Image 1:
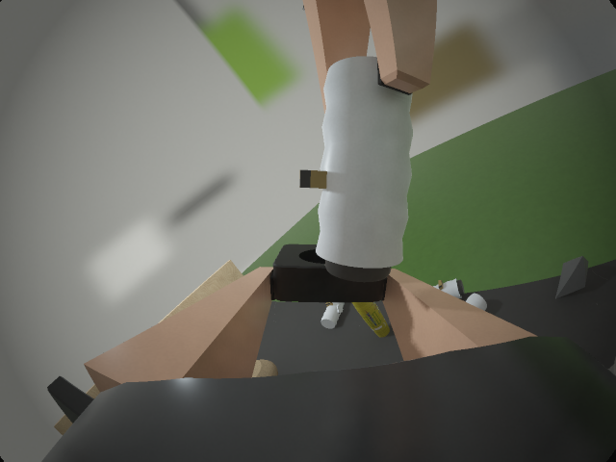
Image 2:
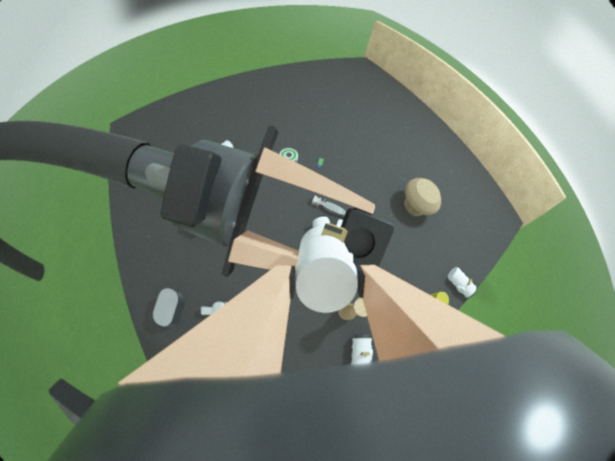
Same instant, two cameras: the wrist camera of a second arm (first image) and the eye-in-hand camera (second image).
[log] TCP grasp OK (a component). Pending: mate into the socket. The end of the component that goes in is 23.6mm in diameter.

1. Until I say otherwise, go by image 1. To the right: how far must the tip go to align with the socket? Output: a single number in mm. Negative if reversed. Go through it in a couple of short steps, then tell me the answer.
Tip at [357, 269], socket at [324, 255]
Gap along the axis ≈ 3.0 mm
Pushed straight in, it lands at [357, 277]
Its miss has a component of 33.0 px to the right
Scale that way ≈ 2.41 px/mm
Offset = 33.0 / 2.41 = 13.7 mm
Answer: -13.7
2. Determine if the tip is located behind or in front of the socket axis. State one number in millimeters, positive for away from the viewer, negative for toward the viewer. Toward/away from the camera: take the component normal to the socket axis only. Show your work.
Image 1: tip at [357, 269], socket at [324, 255]
Image 2: tip at [321, 245], socket at [360, 243]
Let g be the gap along the axis, d the offset away from image 1's camera, and s the offset to the right in image 1
s ≈ 13.7 mm
In image 1 it looks -4.8 mm out along the axis: 0.96 g + 0.28 d - 0.02 s = -4.8
In image 2 it looks -18.5 mm out along the axis: 0.32 g + 0.9 d + 0.31 s = -18.5
Solving: g = 3.0 mm, d = -26.3 mm
Answer: -26.3
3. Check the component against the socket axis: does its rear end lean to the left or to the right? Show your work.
Tip at [357, 269]
50 mm back along its center line: [367, 126]
If it were straight, that would be at [361, 126]
The difference has a component of 6.1 px to the right
At about 2.93 px/mm, that's 6.1 / 2.93 = 2.1 mm
Its rear end leans asin(2.1 / 50) = 2° that way, so its tip points to the left
Answer: right
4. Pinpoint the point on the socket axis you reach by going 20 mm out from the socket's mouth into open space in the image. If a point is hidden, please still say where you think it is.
[325, 213]
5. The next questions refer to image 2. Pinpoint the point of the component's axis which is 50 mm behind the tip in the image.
[324, 270]
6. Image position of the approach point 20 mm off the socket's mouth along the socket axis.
[366, 249]
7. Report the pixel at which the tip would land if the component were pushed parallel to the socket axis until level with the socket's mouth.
[321, 244]
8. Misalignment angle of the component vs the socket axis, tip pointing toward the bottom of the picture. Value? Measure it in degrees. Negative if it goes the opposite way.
-2
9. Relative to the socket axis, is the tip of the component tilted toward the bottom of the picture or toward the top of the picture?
up
